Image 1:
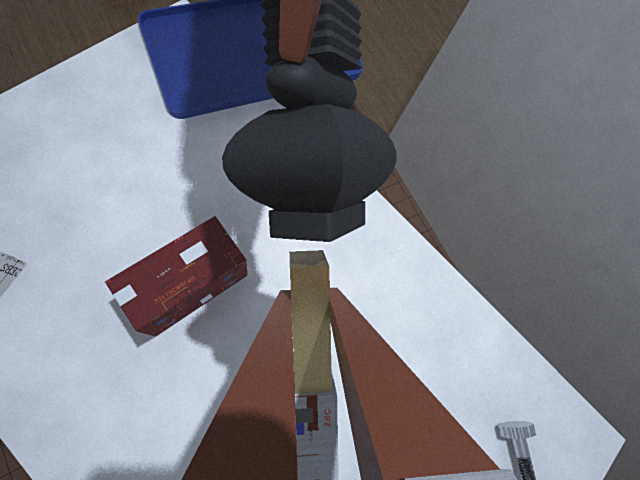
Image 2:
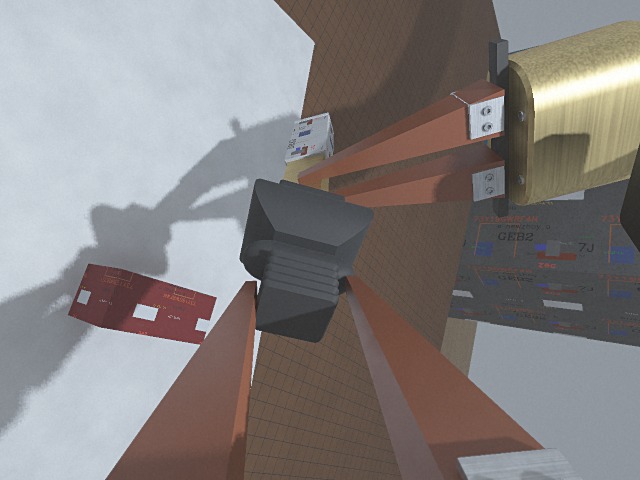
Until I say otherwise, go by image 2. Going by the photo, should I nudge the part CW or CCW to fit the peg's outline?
Nudge it 31° CCW.
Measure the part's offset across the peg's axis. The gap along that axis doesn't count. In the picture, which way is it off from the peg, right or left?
right
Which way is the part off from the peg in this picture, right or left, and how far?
Right, 2.5 mm
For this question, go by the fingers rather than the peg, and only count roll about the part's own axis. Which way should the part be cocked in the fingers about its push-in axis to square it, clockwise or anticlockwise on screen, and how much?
anticlockwise, 14°
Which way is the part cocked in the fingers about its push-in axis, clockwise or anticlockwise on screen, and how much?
clockwise, 14°
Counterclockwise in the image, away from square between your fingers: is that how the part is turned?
No
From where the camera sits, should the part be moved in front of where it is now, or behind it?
behind
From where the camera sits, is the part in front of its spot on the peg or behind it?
in front
